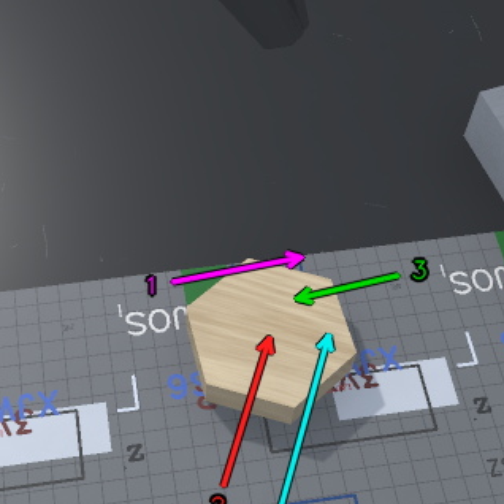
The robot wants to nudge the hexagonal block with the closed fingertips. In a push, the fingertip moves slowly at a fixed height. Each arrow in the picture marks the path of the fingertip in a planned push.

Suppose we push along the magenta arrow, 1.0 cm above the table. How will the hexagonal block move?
It slides, and turns clockwise by about 20° (seen from above).
